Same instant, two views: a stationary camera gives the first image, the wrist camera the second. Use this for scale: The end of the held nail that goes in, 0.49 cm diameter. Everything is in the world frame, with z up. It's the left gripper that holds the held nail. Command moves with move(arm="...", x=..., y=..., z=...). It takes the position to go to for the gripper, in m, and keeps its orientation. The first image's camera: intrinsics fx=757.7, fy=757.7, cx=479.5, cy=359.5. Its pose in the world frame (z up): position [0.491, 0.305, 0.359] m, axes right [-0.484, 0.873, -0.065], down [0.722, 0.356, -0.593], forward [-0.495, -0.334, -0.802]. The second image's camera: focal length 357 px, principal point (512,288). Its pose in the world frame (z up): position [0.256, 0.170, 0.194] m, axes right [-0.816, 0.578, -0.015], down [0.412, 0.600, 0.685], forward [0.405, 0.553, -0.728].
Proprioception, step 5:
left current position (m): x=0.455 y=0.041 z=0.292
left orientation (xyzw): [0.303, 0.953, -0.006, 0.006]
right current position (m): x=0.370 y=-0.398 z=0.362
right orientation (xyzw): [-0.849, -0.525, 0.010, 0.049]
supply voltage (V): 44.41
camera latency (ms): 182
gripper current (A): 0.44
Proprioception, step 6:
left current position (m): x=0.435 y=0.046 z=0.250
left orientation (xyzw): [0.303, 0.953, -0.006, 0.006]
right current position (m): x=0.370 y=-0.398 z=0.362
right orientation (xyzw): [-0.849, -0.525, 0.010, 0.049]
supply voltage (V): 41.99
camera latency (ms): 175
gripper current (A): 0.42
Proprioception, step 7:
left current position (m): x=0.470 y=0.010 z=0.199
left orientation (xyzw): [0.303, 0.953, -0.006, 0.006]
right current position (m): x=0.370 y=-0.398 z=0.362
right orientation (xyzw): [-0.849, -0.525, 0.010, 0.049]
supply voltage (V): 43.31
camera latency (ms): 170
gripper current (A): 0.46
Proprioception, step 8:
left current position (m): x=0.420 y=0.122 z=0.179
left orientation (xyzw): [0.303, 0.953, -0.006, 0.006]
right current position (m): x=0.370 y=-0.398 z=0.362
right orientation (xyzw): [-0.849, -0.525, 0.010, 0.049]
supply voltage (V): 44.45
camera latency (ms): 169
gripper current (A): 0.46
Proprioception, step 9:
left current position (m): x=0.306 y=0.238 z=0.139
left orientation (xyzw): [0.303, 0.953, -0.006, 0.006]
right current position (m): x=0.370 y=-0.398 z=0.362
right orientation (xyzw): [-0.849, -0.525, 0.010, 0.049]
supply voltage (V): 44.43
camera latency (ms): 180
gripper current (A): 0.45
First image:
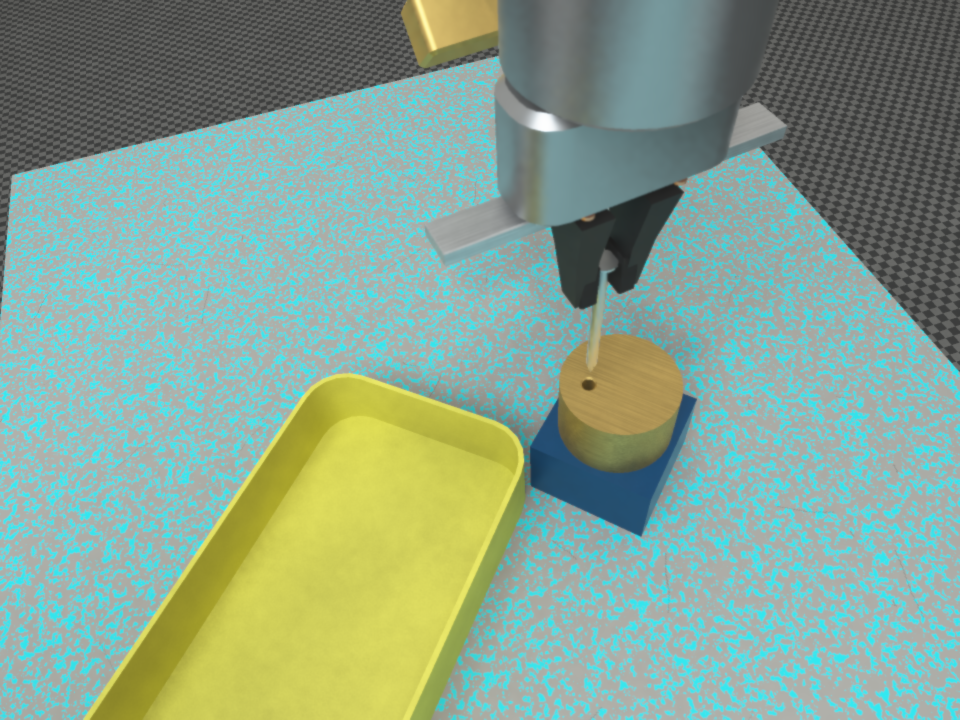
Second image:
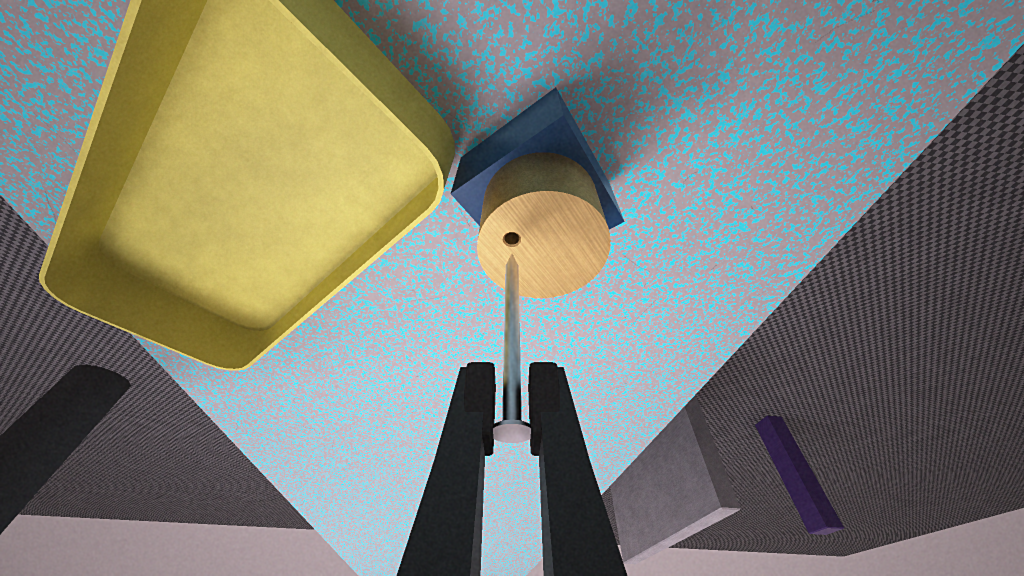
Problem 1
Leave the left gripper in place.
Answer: move(arm="left", x=0.306, y=0.238, z=0.139)

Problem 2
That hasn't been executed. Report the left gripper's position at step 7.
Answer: x=0.470 y=0.010 z=0.199
